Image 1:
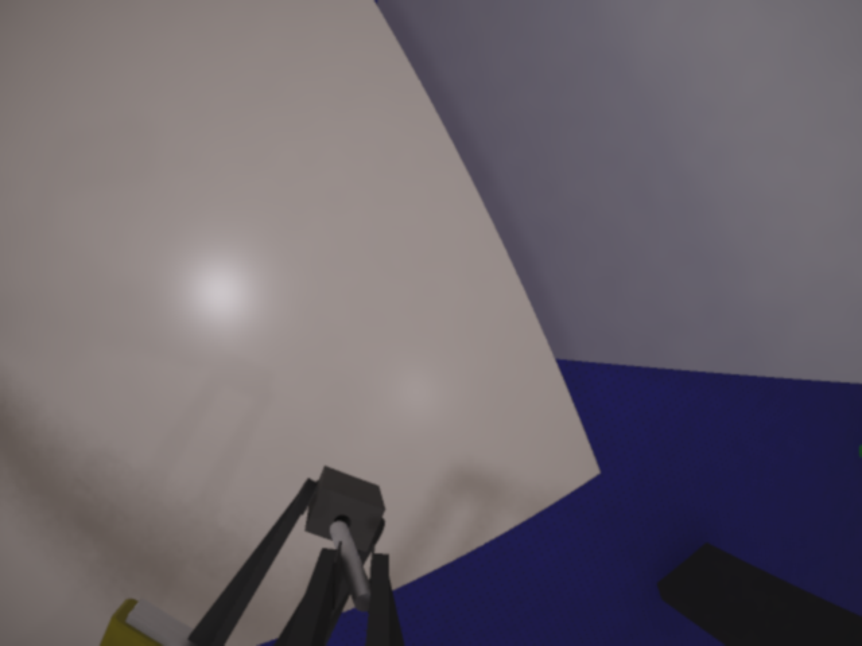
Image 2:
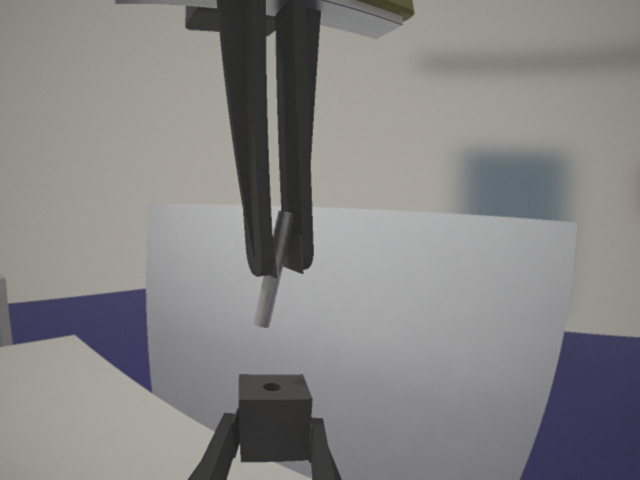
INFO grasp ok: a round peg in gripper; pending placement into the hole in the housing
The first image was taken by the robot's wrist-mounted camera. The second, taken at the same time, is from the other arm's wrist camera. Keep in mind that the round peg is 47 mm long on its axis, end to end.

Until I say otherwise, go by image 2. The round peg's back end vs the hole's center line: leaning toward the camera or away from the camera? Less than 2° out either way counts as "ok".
ok
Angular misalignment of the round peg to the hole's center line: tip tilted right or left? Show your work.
Tip at [261, 324]
30 mm back along its center line: [277, 254]
If it were straight, that would be at [264, 252]
The difference has a component of 12.8 px right
At about 2.51 px/mm, that's 12.8 / 2.51 = 5.1 mm
Its back end leans asin(5.1 / 30) = 10° that way, so its tip points left
Answer: left
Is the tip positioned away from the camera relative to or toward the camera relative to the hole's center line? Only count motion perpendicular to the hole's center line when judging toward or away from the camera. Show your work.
Image 2: tip at [261, 324], hole at [271, 387]
Image 1: tip at [338, 529], hole at [342, 522]
Let g be the gap along the axis, d the offset away from image 2's camera, and s the offset to the right in image 2
s ≈ -4.9 mm
In image 2 it looks 25.5 mm out along the axis: 0.88 g + 0.47 d + 0.01 s = 25.5
In image 1 it looks 2.7 mm out along the axis: 0.4 g - 0.82 d + 0.41 s = 2.7
Solving: g = 25.5 mm, d = 6.7 mm
Answer: away
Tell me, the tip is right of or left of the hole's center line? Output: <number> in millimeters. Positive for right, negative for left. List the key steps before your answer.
Tip at [261, 324], hole at [271, 387]
Gap along the axis ≈ 25.5 mm
Pushed straight in, it lands at [260, 379]
Its miss has a component of 11.7 px left
Scale that way ≈ 2.36 px/mm
Offset = 11.7 / 2.36 = 5.0 mm
Answer: -5.0
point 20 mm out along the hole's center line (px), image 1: [343, 542]
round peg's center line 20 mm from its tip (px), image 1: [348, 556]
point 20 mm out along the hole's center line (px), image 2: [273, 343]
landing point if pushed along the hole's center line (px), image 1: [338, 505]
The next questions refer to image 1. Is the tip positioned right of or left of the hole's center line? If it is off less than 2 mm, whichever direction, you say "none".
none
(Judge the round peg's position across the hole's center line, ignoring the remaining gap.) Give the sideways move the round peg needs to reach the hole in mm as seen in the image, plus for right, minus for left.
+1.6 mm
